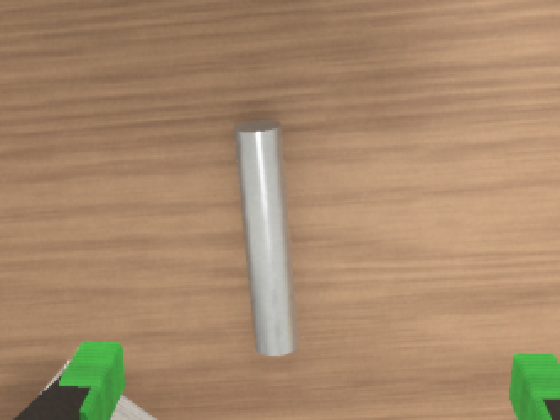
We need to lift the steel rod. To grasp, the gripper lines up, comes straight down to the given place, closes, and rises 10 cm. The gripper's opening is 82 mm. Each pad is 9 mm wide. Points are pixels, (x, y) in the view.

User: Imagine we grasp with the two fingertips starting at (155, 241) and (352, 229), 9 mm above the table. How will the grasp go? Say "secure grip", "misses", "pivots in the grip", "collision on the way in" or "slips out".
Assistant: secure grip
